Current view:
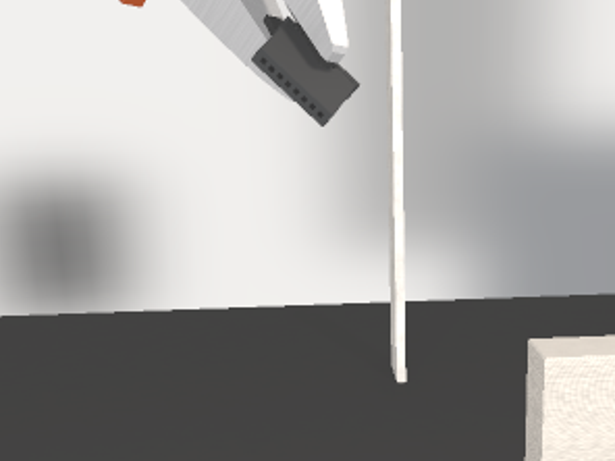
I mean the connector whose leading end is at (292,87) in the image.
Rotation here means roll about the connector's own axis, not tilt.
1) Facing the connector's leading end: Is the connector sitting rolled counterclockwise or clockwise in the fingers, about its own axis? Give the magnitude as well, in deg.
3° clockwise

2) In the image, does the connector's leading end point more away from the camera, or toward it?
toward
